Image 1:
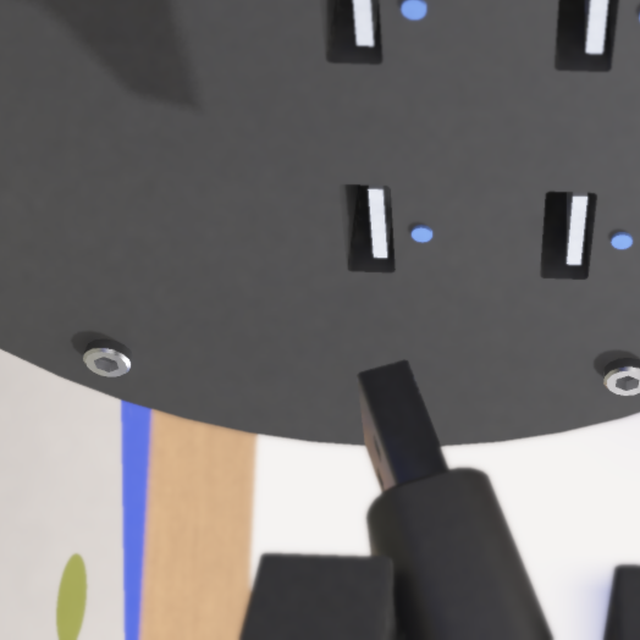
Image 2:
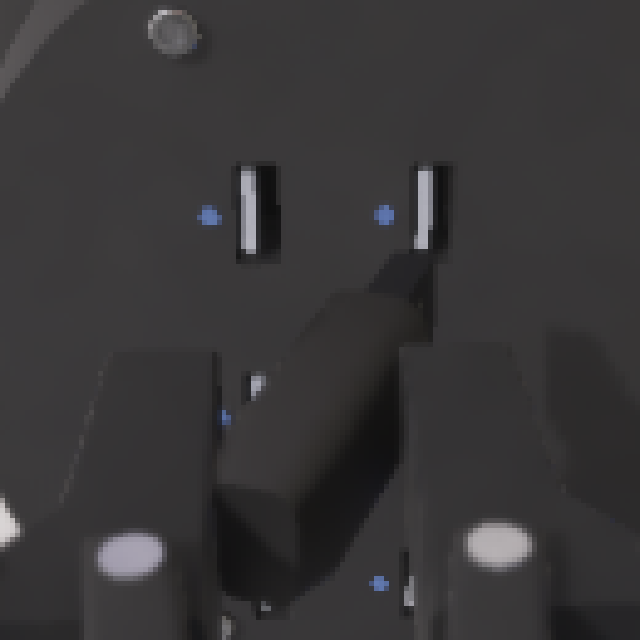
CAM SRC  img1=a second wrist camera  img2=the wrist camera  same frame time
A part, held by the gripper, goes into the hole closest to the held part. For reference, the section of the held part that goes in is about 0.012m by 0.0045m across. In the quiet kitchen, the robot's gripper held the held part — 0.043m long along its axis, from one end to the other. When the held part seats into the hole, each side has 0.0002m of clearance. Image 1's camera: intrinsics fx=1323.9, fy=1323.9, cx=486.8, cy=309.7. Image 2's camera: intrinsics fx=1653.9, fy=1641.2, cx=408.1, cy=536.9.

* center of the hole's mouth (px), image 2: (432, 213)
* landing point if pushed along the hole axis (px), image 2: (402, 212)
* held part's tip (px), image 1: (385, 403)
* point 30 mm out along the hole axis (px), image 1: (334, 497)
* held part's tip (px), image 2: (414, 306)

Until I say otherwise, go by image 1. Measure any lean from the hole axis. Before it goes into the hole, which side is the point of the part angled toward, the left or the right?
It's angled toward the left.

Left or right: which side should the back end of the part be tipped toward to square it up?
Left
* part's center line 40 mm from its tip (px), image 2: (267, 524)
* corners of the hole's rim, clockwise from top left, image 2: (412, 162), (456, 162), (452, 262), (409, 263)
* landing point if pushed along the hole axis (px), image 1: (402, 232)
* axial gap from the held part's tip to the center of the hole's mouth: 20.3 mm
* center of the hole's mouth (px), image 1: (368, 230)
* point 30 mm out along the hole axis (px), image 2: (455, 358)
